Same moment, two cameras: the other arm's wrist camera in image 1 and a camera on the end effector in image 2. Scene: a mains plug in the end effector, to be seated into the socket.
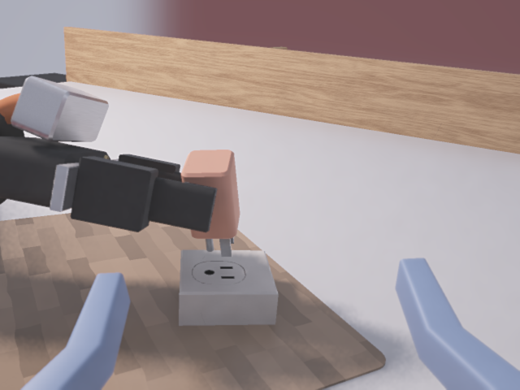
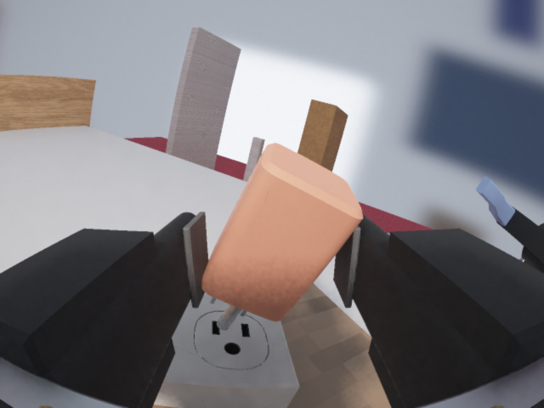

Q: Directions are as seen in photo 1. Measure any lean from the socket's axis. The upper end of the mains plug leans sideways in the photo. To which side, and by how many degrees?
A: Left, 8.1°

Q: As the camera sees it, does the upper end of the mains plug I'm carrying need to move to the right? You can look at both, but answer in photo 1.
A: Yes

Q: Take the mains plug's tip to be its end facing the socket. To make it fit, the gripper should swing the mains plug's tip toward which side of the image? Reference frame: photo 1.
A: Left

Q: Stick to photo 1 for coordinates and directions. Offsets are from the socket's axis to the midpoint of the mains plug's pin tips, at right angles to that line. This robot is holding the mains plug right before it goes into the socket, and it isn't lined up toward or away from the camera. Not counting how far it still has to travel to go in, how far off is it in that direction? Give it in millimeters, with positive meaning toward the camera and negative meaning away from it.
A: -4 mm

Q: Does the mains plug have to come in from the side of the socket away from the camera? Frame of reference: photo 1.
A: Yes

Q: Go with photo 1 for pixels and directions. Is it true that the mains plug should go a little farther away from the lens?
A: No

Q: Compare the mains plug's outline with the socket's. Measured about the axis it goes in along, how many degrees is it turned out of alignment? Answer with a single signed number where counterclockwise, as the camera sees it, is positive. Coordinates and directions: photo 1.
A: -10.7 degrees

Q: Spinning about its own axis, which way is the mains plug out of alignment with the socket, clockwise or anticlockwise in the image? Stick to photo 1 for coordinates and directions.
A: It's out clockwise.

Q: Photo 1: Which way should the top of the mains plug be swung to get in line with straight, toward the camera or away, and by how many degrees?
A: Away from the camera, 13.2°

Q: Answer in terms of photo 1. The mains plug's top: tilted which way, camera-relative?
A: Toward the camera.
